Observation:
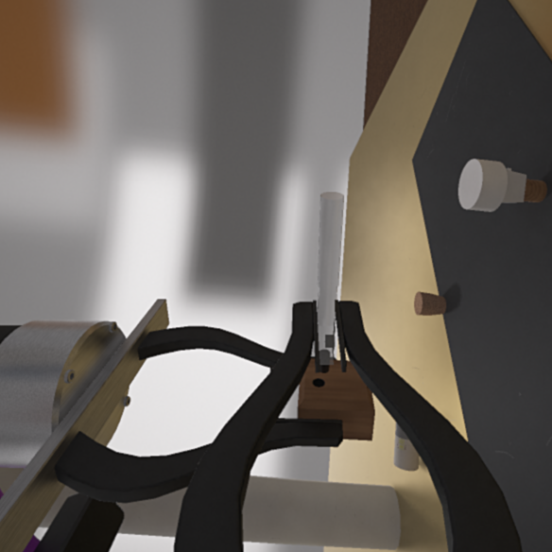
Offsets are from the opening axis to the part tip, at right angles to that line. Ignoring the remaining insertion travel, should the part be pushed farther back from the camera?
Yes.
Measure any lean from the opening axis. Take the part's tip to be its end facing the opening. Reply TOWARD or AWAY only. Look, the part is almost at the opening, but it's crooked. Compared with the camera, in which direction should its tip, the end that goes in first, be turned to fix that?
TOWARD
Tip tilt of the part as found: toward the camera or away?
As found, the tip is tilted 5° away from the camera.
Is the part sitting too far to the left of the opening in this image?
No
